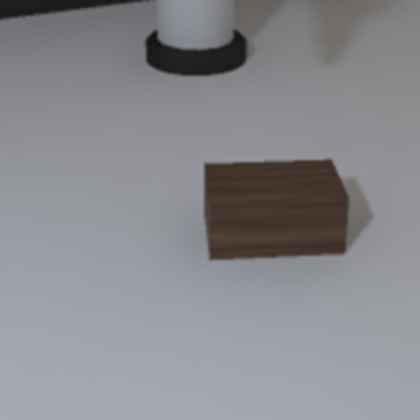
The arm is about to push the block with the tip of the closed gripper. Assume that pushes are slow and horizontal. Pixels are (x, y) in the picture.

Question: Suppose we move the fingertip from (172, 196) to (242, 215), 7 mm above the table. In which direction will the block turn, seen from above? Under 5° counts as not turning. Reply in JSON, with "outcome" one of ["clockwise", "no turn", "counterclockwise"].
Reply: {"outcome": "no turn"}
